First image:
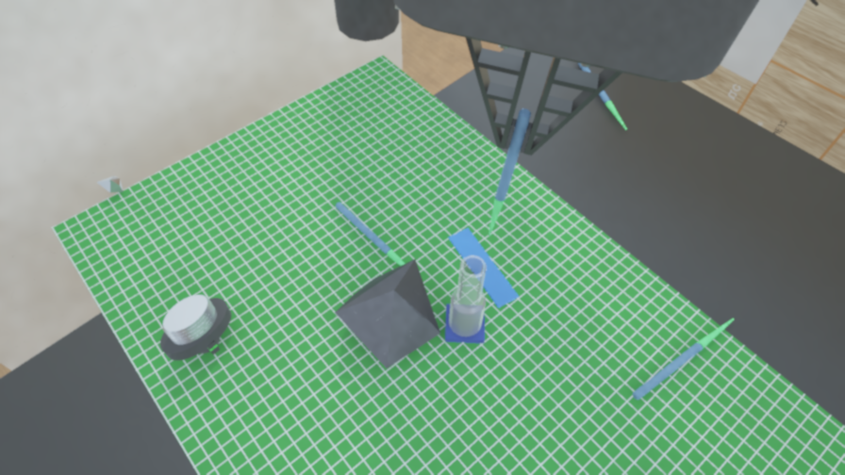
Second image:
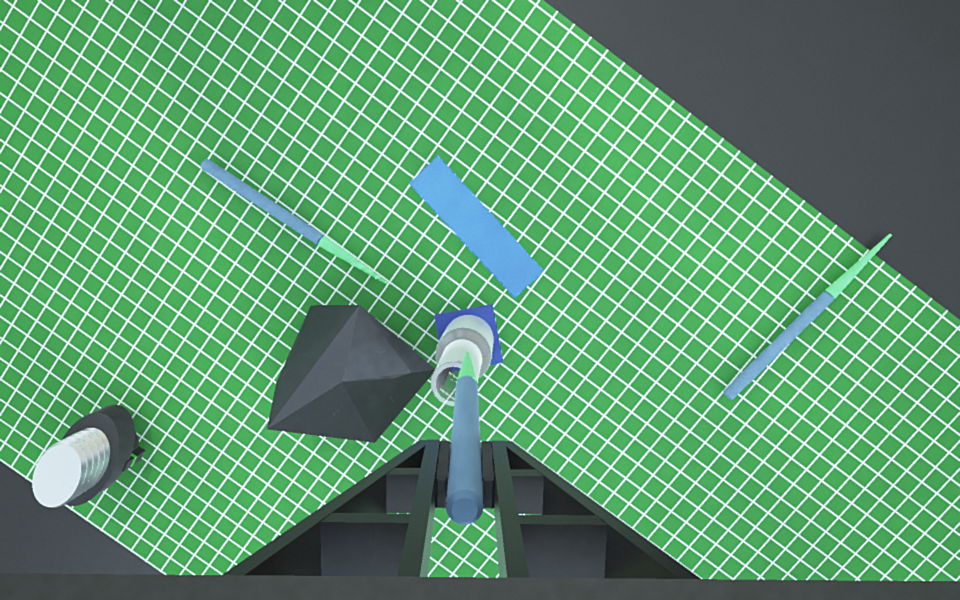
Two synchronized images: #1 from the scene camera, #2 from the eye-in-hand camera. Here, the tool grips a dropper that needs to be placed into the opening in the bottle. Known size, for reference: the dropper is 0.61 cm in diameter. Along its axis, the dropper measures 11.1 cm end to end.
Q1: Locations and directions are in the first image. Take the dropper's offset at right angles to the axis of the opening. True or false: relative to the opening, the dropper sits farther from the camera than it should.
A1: True
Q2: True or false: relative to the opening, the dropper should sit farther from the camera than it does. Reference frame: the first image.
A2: False
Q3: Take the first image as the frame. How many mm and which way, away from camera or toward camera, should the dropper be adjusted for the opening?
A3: 15.6 mm toward the camera.
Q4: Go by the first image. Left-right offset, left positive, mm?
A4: -7.1 mm
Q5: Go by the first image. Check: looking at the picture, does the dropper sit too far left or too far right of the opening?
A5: Too far right
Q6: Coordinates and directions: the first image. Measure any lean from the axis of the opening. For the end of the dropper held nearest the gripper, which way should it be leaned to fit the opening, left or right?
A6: left
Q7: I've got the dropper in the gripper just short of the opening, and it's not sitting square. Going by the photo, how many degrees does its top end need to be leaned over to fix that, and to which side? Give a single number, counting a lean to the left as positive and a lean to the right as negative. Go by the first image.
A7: 4°
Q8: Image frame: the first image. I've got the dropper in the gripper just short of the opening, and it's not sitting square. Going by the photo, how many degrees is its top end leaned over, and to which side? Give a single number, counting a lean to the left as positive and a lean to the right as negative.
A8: -4°
